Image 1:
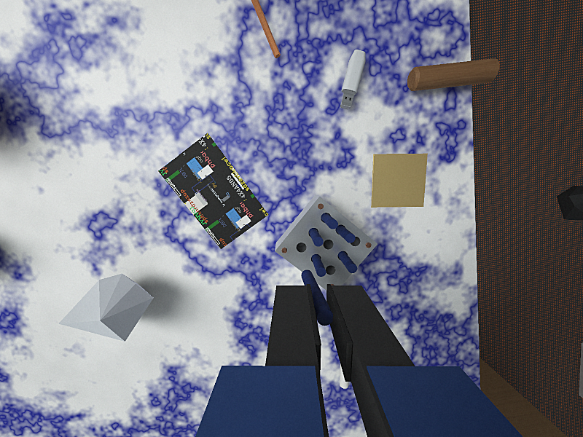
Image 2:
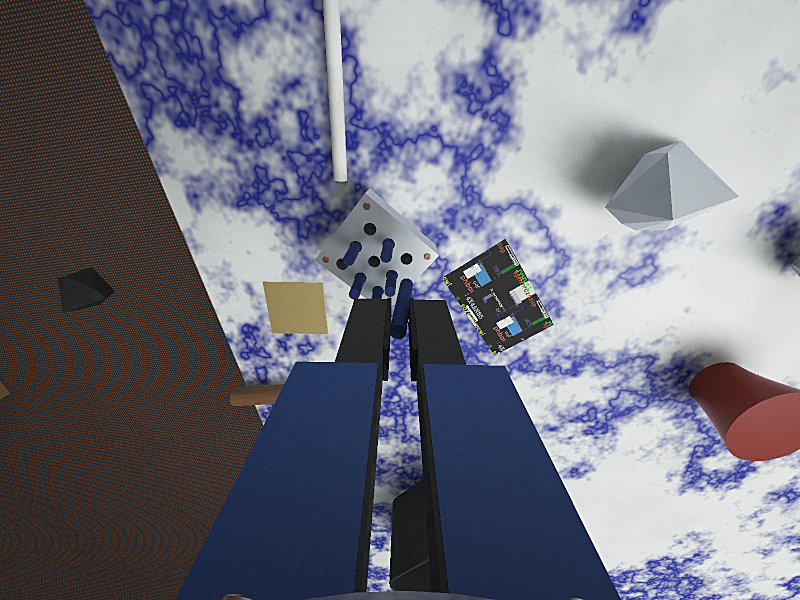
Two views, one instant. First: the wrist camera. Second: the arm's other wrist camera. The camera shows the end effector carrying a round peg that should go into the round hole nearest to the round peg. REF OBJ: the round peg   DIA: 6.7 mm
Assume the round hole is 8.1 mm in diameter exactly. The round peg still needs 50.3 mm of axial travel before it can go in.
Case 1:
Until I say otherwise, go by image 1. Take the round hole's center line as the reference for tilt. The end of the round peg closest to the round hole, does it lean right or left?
It leans left.
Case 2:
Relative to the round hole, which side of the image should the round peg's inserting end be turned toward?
Right
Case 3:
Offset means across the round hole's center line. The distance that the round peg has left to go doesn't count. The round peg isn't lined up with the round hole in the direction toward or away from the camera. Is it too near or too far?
Too far
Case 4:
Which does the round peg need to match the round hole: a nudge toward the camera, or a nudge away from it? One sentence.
It needs a nudge toward the camera.
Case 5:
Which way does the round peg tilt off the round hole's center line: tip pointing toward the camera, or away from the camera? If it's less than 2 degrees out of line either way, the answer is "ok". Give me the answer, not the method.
ok
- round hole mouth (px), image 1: (301, 247)
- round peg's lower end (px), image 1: (306, 275)
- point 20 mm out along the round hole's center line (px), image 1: (303, 255)
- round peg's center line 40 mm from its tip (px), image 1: (321, 309)
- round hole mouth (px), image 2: (406, 258)
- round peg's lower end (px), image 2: (406, 284)
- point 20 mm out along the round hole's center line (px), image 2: (406, 269)
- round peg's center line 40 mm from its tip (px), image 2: (399, 324)
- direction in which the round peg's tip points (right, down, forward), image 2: [0.09, -0.45, 0.89]
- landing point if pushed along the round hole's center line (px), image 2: (406, 255)
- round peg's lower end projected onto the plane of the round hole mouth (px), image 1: (301, 250)
